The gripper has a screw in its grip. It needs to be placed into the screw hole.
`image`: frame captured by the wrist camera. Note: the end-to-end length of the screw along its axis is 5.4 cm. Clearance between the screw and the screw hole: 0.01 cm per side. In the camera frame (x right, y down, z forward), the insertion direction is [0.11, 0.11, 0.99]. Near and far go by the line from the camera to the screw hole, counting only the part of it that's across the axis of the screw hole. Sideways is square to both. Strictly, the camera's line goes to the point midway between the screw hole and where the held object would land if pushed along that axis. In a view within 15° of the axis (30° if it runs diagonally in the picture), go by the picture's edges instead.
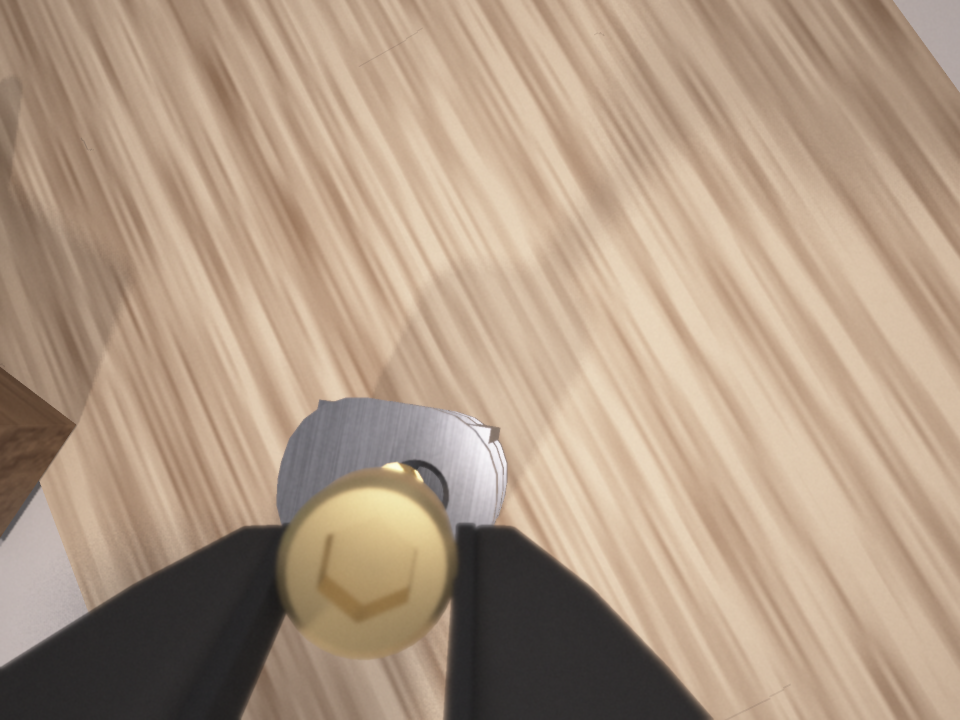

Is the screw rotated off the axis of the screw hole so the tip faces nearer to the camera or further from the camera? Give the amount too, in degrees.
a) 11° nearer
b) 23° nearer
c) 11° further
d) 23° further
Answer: c
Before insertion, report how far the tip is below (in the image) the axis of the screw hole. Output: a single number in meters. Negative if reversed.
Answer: -0.0023
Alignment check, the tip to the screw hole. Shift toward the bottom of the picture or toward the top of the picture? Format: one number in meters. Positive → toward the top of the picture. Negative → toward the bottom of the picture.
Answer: -0.0023
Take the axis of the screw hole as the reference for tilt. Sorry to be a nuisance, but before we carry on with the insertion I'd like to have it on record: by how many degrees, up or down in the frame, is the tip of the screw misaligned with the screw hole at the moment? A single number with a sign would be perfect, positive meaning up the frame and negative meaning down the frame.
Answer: +6°
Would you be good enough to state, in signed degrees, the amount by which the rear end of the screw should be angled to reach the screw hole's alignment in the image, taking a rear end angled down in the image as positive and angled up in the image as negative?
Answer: -6°
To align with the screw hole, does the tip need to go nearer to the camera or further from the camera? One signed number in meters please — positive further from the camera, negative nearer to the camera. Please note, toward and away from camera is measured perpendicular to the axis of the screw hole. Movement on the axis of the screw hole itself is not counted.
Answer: -0.0019
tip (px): (396,490)
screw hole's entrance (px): (414,495)
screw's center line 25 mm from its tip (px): (388,513)
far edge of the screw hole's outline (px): (390,507)
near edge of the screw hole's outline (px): (439,482)
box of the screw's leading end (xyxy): [369, 463, 423, 517]
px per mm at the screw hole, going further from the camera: 5.4
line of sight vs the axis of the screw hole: 15°
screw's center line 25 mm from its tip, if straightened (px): (349,511)
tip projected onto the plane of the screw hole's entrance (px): (400,488)
